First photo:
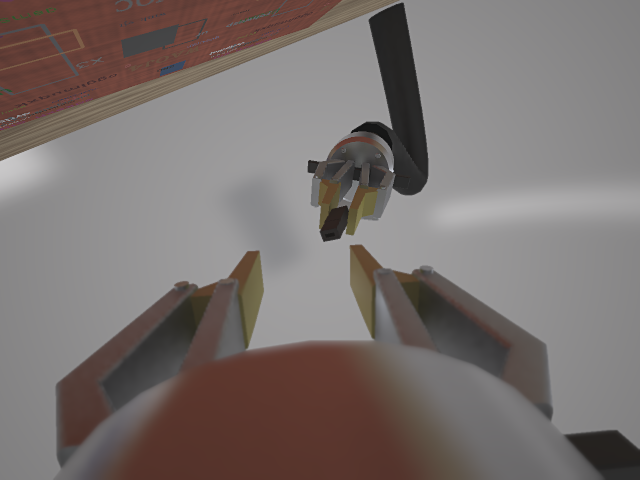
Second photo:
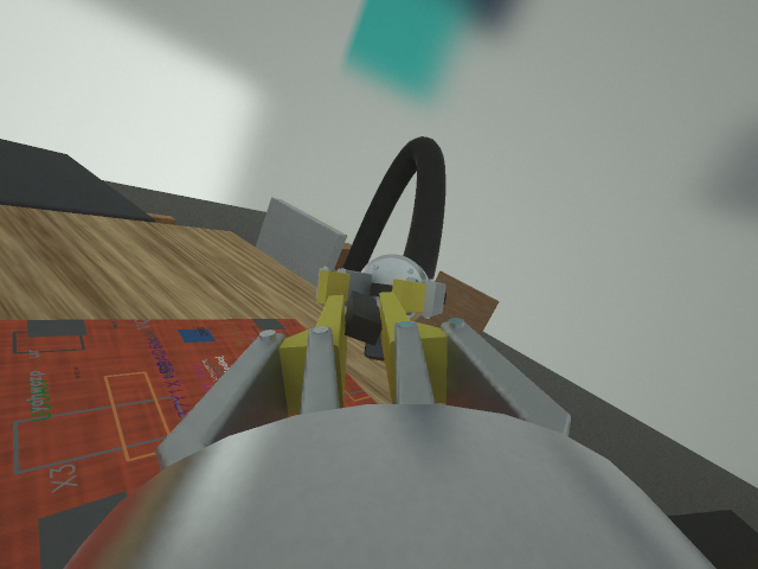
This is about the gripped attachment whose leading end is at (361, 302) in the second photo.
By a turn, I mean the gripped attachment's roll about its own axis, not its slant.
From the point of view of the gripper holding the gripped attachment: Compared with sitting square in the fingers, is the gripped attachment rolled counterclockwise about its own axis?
no
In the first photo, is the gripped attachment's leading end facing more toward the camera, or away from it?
toward
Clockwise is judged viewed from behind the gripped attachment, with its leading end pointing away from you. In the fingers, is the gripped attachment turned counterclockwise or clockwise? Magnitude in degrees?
clockwise, 25 deg
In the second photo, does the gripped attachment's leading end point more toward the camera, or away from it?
away
